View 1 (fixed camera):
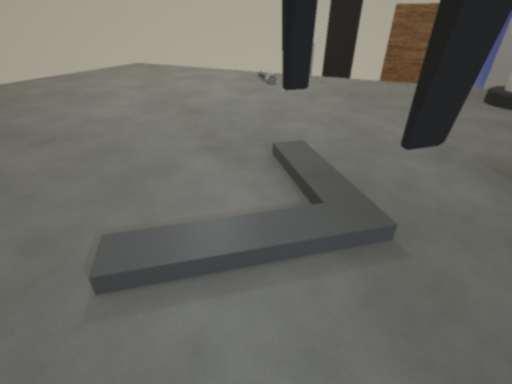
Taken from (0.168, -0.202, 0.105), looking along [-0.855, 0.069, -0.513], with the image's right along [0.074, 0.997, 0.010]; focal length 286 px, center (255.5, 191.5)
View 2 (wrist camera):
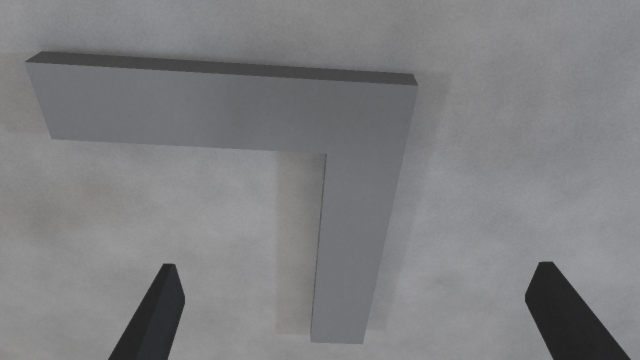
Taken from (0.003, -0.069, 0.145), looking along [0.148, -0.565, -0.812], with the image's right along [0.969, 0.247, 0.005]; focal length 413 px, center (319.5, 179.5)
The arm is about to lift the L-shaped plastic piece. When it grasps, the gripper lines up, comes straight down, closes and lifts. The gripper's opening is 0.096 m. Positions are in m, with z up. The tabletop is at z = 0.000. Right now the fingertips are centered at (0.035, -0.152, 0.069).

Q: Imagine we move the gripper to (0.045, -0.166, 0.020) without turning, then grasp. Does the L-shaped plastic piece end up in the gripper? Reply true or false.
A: false
